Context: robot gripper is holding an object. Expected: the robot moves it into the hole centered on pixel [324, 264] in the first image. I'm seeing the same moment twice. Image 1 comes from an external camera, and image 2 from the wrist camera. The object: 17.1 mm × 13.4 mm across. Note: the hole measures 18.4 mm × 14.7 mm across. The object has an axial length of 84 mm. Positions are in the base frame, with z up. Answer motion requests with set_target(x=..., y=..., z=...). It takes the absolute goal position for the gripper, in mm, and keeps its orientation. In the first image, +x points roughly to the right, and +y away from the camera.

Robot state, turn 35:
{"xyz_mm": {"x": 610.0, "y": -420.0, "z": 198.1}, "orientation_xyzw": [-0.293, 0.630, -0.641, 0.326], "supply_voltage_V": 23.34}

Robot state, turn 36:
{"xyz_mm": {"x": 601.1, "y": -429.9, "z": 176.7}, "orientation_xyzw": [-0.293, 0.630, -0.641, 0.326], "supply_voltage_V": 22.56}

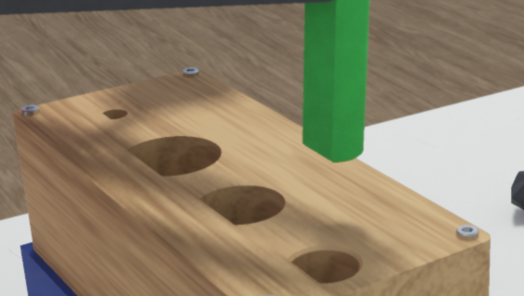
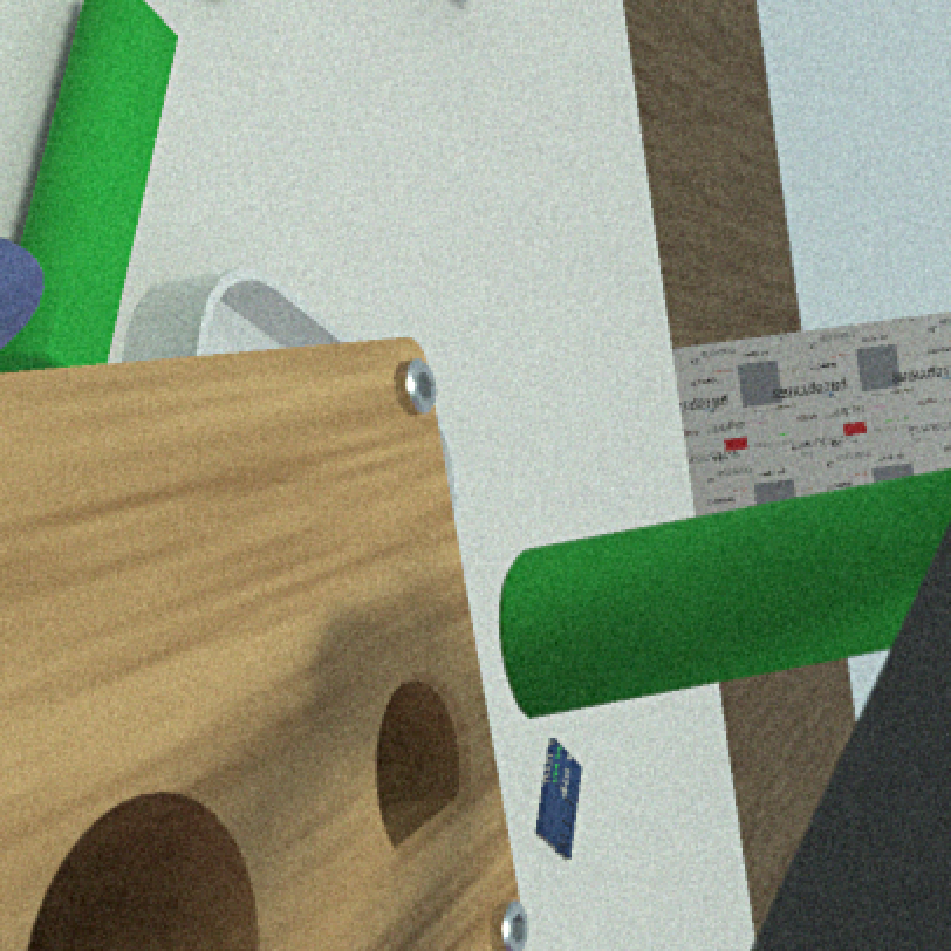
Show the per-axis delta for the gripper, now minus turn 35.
{"x": -8.9, "y": -9.9, "z": -21.4}
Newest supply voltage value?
22.56 V
